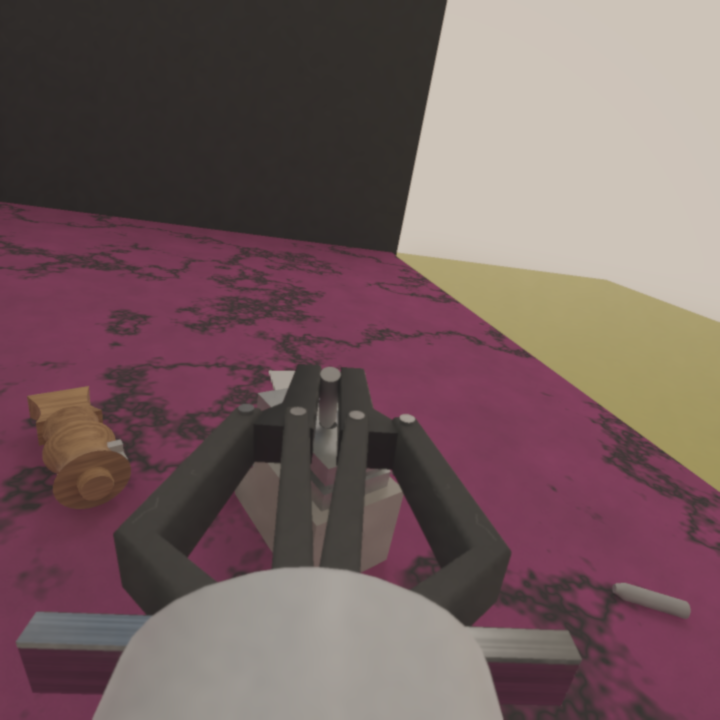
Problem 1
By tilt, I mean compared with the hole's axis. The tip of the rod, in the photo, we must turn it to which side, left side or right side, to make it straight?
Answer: left
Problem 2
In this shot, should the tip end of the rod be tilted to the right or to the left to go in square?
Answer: It should be tilted to the left.
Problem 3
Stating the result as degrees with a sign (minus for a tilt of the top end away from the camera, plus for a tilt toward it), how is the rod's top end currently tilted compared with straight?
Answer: +21°
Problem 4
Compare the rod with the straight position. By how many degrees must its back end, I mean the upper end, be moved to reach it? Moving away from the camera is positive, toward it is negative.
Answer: +21°
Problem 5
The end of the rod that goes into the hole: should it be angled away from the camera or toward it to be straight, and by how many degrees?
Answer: Toward the camera, 21°
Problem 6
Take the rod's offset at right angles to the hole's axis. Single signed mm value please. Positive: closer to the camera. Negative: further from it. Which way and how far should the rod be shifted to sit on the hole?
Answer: -1.9
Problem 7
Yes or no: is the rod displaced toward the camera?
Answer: Yes
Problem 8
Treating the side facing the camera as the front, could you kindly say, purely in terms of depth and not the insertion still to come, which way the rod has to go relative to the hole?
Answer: Toward the back
